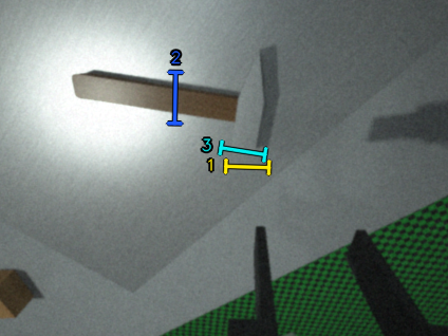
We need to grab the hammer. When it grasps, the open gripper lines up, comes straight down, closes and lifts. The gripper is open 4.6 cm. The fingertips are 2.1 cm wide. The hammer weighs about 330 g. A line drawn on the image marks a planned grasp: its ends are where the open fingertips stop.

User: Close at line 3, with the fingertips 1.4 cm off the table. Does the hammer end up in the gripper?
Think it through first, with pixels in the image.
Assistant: Open fingertips: (221, 147) and (264, 154)
Way in: clear.
The fingers overlap it by 0.9 cm from their tips.
Width at the pads: 2.2 cm
Once gripped, the pads press on it head-on.
Weight: about 330 g
Center of mass: (239, 113), 3.4 cm horizontally from the middle of where it's gripped
The pads can hold that.
Answer: Yes.
